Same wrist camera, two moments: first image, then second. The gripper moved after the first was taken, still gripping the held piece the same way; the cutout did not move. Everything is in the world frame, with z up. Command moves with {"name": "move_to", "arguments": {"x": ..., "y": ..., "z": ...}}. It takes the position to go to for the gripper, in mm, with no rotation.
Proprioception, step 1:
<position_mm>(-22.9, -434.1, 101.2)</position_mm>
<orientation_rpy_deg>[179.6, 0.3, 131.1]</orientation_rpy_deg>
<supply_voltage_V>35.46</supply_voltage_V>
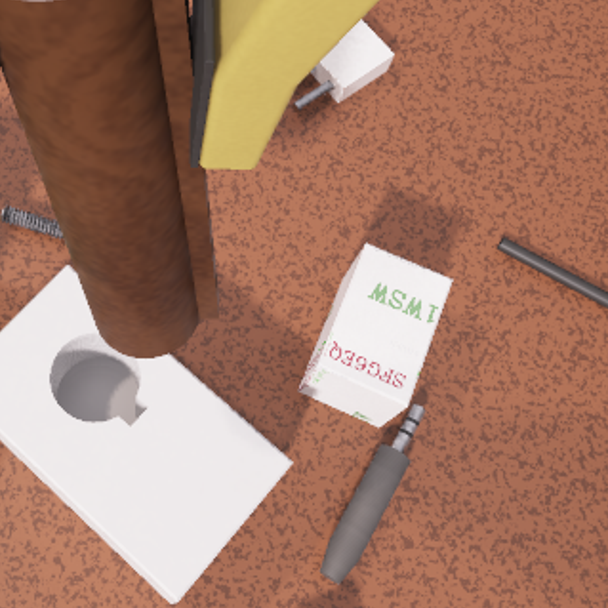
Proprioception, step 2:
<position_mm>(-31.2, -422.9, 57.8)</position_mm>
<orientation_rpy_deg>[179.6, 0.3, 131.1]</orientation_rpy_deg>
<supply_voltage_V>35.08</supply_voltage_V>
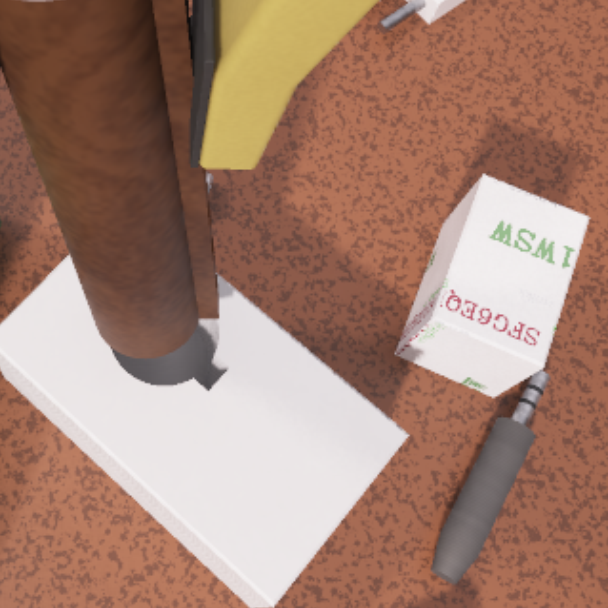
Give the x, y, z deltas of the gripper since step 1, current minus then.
(-8.3, 11.2, -43.4)
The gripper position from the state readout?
(-31.2, -422.9, 57.8)
